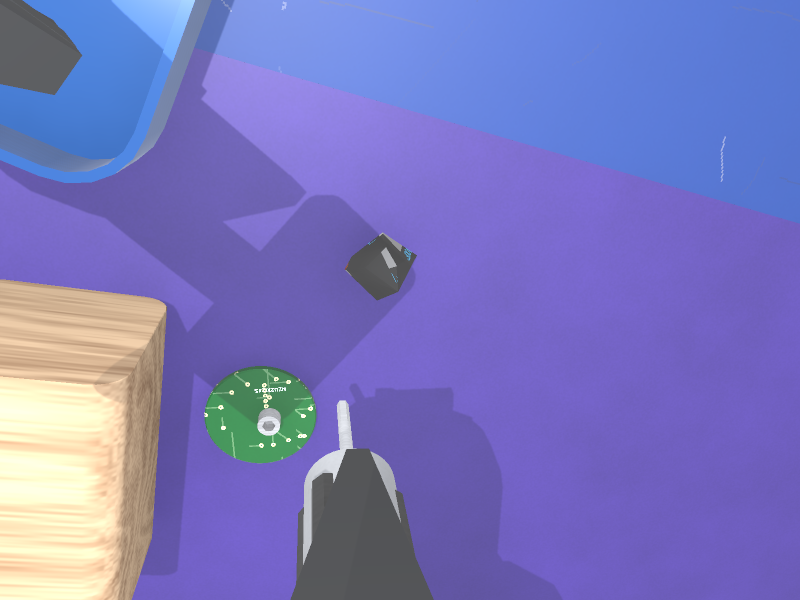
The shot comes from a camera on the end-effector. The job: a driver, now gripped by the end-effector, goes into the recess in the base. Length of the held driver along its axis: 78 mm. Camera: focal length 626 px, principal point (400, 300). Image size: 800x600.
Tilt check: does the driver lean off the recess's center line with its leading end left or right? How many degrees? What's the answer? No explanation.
0°
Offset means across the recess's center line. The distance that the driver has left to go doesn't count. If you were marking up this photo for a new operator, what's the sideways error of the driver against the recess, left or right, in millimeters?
Right, 20.2 mm
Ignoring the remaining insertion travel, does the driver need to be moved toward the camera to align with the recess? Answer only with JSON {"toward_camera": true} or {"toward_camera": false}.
{"toward_camera": false}
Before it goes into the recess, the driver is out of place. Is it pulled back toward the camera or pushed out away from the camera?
Pulled back
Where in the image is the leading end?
(342, 404)
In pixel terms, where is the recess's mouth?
(268, 426)
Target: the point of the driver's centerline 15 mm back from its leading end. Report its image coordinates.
(345, 436)
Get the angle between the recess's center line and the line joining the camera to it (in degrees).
33°
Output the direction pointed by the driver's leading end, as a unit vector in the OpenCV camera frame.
[-0.13, -0.37, 0.92]
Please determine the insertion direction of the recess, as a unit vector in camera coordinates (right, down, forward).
[-0.13, -0.37, 0.92]
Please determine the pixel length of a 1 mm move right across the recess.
3.4
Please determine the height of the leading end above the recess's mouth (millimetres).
20.1 mm
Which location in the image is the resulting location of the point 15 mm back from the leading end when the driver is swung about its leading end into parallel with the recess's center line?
(345, 436)
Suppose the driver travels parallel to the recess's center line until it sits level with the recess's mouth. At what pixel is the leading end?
(339, 368)
